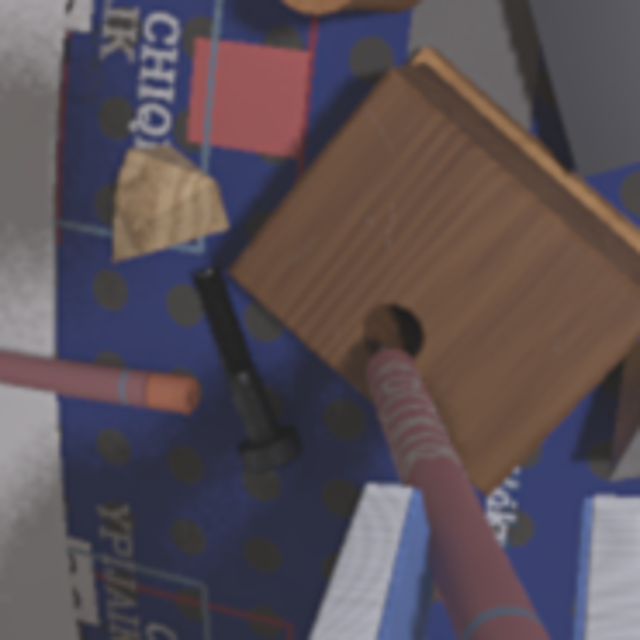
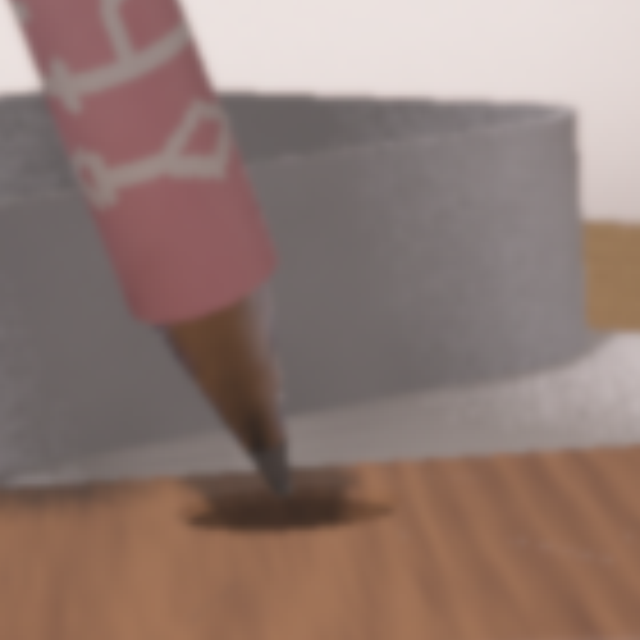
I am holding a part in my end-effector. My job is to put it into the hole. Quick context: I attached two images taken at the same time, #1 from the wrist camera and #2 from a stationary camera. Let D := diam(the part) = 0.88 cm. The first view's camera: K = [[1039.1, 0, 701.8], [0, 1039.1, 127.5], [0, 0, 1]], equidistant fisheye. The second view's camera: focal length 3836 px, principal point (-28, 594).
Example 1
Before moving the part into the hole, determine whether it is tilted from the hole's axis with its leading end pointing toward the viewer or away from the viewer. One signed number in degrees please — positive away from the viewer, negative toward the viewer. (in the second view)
14.5
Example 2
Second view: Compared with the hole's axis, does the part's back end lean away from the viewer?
No
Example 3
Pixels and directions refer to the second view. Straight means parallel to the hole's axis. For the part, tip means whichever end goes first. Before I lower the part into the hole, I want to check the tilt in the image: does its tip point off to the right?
Yes
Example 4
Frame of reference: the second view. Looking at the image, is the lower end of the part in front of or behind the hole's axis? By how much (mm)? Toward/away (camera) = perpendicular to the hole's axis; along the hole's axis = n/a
Behind, 3.2 mm
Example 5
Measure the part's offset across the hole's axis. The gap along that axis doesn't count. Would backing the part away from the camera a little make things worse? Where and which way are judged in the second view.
Yes
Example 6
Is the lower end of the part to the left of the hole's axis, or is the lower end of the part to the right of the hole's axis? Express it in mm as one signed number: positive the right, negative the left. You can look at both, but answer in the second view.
-0.3
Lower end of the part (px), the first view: (382, 348)
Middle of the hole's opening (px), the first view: (392, 335)
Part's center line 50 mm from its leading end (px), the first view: (423, 456)
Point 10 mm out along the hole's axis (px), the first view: (378, 351)
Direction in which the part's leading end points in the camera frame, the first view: [-0.40, -0.11, 0.91]
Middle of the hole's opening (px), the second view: (289, 508)
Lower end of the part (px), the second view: (284, 492)
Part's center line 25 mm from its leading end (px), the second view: (134, 105)
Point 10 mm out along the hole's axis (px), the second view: (279, 334)
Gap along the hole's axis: 0.3 mm
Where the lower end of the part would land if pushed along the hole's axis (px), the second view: (284, 498)
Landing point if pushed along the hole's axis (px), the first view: (382, 347)
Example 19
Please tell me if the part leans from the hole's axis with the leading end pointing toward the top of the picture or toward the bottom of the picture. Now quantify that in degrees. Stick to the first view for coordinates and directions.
Up, 1.4 degrees
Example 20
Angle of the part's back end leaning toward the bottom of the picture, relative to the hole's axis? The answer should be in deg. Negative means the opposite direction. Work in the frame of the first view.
1.4
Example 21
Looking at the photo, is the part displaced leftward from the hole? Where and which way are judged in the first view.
Yes
